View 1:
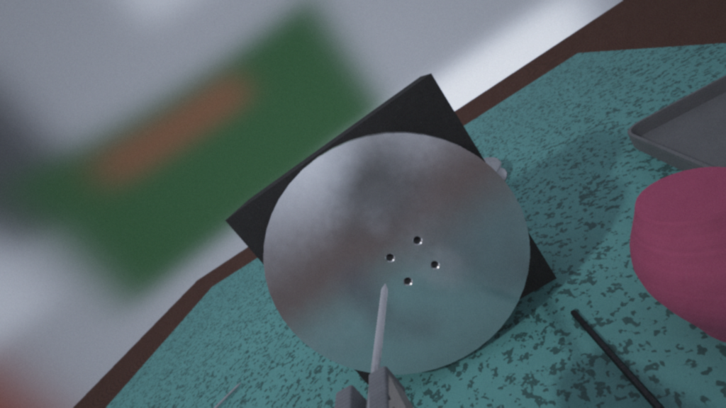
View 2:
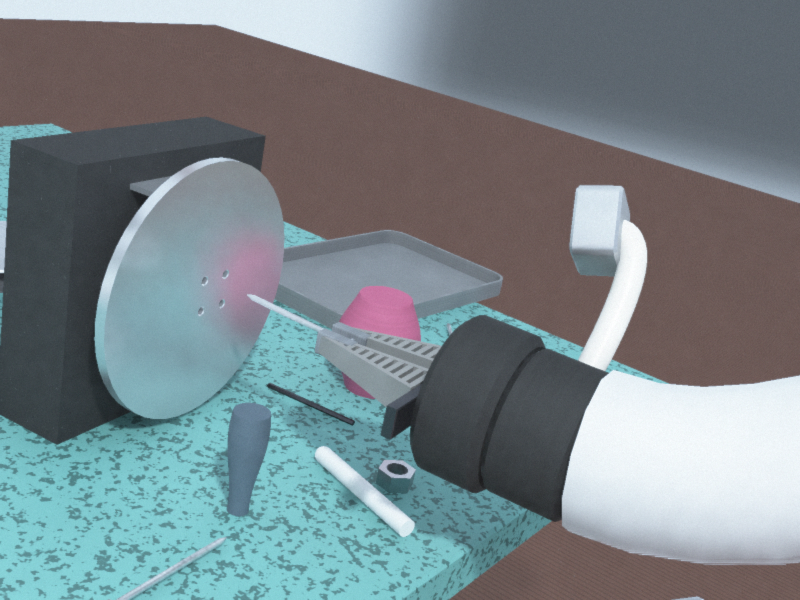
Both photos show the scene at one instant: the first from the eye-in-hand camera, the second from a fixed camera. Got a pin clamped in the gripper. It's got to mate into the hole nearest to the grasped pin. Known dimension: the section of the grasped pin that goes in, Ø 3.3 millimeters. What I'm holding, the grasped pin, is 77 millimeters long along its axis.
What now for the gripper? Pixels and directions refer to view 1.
Tilt the pin's rear end 6 degrees to the right and 3 degrees toward the viewer, pivoting on its tip. Move the pin 4 mm to the right and 2 mm away from the viewer. Then slide it straight in.

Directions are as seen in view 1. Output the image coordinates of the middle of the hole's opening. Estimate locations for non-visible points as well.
x=390, y=257

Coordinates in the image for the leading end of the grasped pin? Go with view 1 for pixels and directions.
x=385, y=284

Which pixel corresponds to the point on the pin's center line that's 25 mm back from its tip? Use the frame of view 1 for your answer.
x=381, y=317

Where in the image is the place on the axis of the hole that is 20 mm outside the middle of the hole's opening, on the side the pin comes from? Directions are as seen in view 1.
x=391, y=274

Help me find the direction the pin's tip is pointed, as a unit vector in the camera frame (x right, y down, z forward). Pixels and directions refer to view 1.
[0.10, -0.36, 0.93]

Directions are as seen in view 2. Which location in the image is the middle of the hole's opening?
x=204, y=281

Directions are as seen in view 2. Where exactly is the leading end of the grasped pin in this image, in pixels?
x=247, y=294

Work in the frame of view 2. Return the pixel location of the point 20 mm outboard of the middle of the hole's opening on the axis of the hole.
x=232, y=292

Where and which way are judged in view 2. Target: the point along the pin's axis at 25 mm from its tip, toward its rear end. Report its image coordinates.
x=279, y=310

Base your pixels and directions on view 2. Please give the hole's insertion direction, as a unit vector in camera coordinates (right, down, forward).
[-0.85, -0.32, 0.41]

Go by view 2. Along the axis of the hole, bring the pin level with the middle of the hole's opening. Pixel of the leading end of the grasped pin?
x=202, y=276

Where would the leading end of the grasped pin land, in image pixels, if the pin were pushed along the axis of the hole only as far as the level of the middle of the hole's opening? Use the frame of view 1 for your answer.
x=383, y=255

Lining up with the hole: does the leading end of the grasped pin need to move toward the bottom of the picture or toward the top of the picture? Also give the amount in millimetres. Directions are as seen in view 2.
2 mm down
